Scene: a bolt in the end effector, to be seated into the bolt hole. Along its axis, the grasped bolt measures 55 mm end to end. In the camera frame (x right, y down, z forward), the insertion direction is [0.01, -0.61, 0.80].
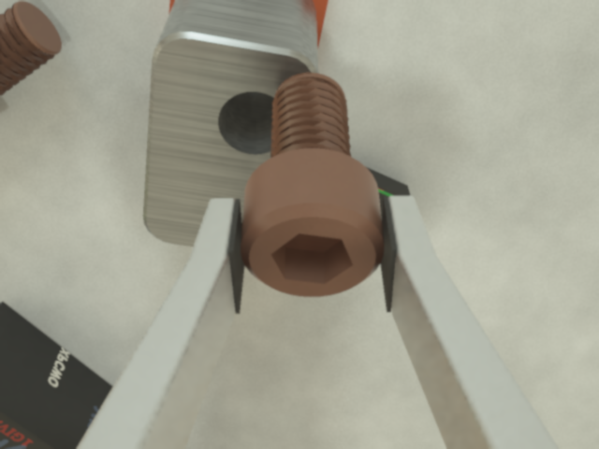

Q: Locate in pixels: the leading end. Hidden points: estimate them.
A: [309, 101]
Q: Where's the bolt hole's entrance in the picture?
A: [253, 124]
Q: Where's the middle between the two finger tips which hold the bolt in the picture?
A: [311, 228]
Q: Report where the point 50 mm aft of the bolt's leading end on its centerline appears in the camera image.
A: [312, 243]
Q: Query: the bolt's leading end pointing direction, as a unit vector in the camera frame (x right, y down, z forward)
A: [0.00, -0.73, 0.68]
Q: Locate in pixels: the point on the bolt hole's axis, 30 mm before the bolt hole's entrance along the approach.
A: [246, 184]
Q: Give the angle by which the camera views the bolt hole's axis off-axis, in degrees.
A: 30°
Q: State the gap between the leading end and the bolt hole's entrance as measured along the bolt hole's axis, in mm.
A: 4.3 mm
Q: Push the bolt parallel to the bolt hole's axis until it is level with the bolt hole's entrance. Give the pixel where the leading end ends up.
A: [309, 93]
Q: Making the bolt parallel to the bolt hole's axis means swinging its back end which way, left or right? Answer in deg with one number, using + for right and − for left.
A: -1
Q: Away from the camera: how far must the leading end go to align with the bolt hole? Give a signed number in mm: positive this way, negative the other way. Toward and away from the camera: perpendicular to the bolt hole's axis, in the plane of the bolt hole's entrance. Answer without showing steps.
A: 10.5
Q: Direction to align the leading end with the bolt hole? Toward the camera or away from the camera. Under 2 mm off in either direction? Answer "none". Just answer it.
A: away
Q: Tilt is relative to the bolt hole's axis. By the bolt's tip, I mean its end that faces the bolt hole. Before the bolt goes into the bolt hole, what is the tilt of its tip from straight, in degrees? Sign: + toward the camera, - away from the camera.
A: +10°
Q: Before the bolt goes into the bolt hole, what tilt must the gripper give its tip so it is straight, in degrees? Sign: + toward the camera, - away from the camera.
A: -10°
